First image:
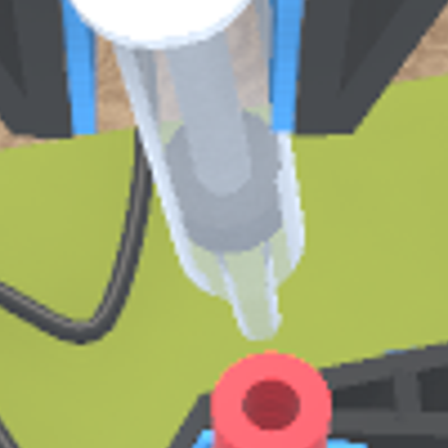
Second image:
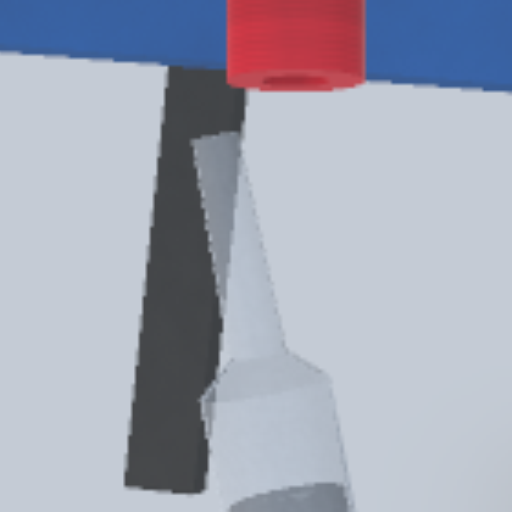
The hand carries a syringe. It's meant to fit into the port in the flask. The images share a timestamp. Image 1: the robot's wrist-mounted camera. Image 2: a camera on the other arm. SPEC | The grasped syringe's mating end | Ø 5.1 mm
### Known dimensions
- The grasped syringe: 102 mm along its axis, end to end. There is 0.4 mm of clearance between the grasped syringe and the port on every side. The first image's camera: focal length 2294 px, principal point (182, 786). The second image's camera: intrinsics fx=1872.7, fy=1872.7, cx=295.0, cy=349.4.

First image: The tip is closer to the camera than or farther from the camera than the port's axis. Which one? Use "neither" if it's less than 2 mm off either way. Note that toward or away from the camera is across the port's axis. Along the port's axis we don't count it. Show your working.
The first image: tip at (259, 320), port at (271, 404)
The second image: tip at (215, 135), port at (295, 81)
Let g be the gap along the axis, d the offset away from the first image's camera, and s the offset to the right in the first image
s ≈ -1.7 mm
In the first image it looks 8.2 mm out along the axis: 0.48 g + 0.88 d + 0.01 s = 8.2
In the second image it looks 4.7 mm out along the axis: 0.99 g - 0.02 d - 0.16 s = 4.7
Solving: g = 4.6 mm, d = 6.8 mm
Answer: farther
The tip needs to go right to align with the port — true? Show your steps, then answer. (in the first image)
Tip at (259, 320), port at (271, 404)
Gap along the axis ≈ 4.6 mm
Pushed straight in, it lands at (257, 344)
Its miss has a component of 17.1 px left
Scale that way ≈ 9.81 px/mm
Offset = 17.1 / 9.81 = 1.7 mm
Answer: yes
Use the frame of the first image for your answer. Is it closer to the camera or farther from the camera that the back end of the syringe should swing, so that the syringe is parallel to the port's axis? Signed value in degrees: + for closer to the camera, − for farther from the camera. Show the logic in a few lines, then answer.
If it were straight, the syringe would be seen about 31° from end-on
It's seen about 20° from end-on
Its back end leans 31 - 20 = 11° closer to the camera, so its tip points farther from the camera
Answer: -11
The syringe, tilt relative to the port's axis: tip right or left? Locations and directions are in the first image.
right
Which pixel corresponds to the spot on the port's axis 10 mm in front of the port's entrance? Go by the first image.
(274, 355)
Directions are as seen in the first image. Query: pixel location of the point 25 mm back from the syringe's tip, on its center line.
(237, 228)
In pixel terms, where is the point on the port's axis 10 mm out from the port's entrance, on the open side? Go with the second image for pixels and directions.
(295, 195)
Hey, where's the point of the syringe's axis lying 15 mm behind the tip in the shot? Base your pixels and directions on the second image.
(248, 303)
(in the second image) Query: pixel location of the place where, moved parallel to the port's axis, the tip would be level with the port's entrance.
(215, 82)
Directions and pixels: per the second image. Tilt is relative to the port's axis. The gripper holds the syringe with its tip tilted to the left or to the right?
The tip is tilted to the left.
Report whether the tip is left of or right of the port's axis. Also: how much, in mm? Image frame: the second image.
7.0 mm left
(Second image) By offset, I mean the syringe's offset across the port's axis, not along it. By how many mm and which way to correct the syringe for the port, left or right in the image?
7.0 mm right
